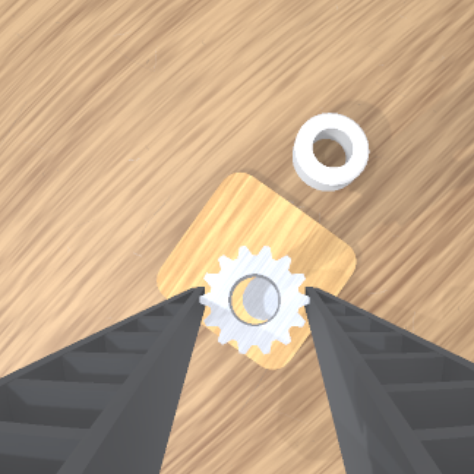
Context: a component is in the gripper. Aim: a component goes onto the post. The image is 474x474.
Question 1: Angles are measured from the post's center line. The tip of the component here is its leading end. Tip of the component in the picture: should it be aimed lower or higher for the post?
higher
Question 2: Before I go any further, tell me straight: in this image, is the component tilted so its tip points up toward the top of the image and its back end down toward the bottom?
No
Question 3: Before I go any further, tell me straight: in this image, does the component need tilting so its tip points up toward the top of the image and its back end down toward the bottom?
Yes
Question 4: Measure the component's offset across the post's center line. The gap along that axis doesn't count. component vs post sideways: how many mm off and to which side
2.8 mm, left
